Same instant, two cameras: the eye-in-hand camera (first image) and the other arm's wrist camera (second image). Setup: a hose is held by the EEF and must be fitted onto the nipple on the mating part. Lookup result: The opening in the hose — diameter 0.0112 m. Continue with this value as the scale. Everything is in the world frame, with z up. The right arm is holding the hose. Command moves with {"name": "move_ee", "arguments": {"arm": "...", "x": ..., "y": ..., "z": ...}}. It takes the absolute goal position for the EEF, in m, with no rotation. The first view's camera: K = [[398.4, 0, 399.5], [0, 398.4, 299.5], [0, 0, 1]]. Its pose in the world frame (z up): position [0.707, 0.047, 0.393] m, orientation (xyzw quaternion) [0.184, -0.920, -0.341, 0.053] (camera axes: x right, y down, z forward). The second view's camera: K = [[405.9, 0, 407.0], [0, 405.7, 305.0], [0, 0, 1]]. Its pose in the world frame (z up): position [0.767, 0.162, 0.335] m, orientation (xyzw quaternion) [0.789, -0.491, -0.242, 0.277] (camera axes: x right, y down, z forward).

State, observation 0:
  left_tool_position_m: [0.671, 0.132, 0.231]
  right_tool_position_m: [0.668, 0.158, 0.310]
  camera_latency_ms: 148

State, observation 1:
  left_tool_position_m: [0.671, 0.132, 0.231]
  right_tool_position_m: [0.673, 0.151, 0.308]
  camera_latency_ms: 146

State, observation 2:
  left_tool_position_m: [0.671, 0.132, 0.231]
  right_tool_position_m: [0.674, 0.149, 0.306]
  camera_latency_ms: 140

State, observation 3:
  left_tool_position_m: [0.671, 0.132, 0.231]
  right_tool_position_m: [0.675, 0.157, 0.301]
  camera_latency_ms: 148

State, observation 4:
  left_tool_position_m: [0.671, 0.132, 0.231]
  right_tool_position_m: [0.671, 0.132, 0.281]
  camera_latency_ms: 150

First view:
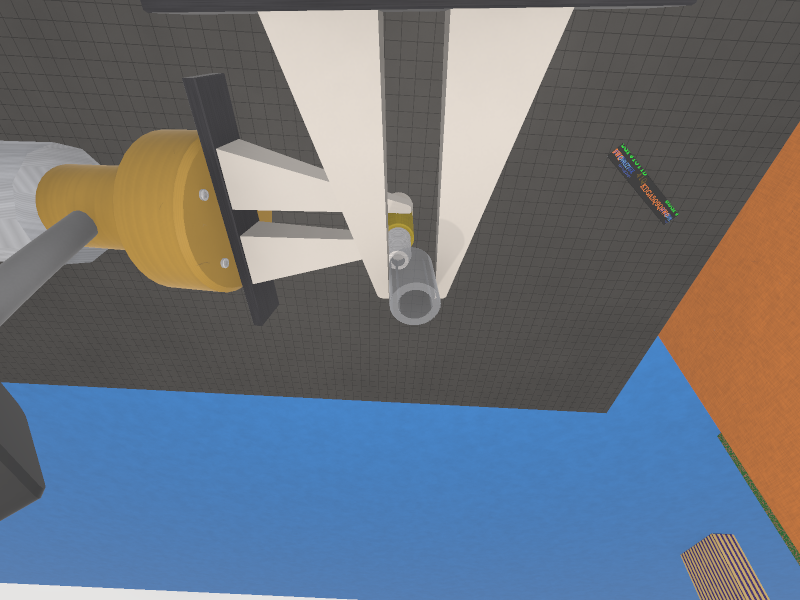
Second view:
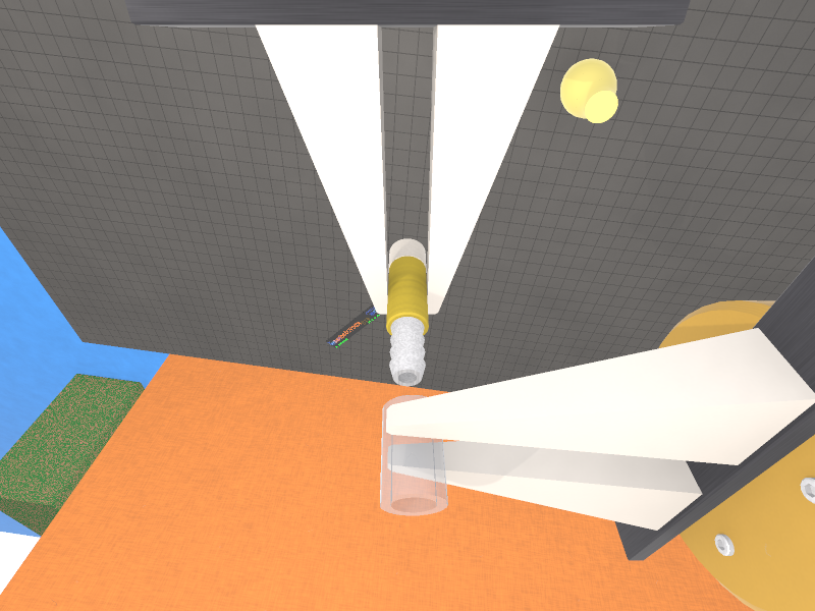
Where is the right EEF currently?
[0.671, 0.132, 0.281]
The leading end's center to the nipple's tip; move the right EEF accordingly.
{"name": "move_ee", "arguments": {"arm": "right", "x": 0.675, "y": 0.136, "z": 0.274}}
